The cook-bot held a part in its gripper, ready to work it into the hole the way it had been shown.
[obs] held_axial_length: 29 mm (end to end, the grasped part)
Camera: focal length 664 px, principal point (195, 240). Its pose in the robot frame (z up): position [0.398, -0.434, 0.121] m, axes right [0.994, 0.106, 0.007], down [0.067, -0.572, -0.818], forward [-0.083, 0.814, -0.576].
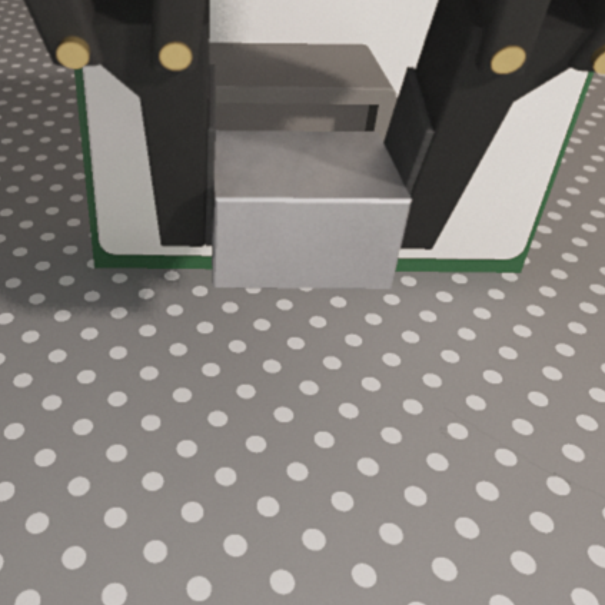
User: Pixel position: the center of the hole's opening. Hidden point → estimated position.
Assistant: (290, 150)
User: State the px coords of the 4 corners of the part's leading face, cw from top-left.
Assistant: (214, 131), (374, 132), (360, 210), (212, 209)
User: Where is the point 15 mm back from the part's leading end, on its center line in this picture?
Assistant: (298, 208)
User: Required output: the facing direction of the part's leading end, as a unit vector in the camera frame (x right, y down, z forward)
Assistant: [0.00, -0.58, 0.82]
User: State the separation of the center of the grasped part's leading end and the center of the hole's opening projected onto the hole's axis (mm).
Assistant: 11
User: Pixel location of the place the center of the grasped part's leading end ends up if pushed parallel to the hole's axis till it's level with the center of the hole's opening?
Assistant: (285, 149)
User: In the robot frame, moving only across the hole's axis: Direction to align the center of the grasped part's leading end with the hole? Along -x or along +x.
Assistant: +x
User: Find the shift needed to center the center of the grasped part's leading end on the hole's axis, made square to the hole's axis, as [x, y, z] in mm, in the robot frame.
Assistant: [1.2, 0.1, -0.1]
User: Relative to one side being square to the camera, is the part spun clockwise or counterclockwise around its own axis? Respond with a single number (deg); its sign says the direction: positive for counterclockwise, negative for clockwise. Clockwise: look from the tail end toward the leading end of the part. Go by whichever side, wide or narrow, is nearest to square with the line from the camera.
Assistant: -16
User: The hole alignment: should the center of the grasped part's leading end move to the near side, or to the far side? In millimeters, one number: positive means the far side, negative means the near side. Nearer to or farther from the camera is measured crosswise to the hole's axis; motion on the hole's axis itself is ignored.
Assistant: 0
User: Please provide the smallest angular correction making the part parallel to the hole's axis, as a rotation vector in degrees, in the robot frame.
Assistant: [0, 0, 0]
